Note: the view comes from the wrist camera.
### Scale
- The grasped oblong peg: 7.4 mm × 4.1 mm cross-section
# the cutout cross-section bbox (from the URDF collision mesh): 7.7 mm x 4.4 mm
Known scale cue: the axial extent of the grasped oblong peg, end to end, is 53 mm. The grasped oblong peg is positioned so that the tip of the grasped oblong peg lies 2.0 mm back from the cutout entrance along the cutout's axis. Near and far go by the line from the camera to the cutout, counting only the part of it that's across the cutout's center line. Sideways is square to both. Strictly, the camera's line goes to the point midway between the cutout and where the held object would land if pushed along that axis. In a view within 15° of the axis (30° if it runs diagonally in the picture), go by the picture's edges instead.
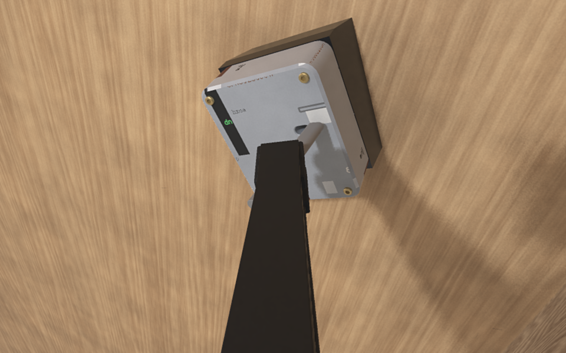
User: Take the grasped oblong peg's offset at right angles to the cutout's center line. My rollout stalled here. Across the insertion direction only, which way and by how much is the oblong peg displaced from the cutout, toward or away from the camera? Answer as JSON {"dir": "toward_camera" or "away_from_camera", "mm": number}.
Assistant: {"dir": "toward_camera", "mm": 7}

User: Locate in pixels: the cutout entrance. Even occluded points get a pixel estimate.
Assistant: (302, 130)

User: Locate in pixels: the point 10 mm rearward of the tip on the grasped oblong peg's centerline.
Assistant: (306, 138)

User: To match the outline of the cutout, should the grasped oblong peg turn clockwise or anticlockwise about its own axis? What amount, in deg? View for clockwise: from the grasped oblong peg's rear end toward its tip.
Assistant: anticlockwise, 4°

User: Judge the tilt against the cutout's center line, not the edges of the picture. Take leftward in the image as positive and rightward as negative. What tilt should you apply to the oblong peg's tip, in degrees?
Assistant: 6°

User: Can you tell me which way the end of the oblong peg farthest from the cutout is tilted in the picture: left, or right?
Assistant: Left

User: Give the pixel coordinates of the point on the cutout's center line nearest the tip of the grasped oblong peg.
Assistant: (301, 132)

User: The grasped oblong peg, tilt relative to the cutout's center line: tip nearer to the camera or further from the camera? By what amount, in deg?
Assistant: further, 1°

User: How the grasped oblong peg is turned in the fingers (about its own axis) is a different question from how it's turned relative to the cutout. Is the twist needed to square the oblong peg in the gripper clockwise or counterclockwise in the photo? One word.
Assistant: clockwise

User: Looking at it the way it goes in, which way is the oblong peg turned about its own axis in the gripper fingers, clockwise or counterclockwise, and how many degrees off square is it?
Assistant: 12° counterclockwise

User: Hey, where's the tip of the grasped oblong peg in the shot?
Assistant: (316, 126)

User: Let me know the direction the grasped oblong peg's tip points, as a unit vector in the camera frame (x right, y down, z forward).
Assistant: [0.42, -0.58, 0.70]

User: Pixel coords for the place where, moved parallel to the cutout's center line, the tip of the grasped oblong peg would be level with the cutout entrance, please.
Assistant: (317, 123)

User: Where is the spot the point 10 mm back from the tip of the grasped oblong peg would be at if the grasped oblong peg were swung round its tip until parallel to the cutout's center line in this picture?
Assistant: (308, 139)
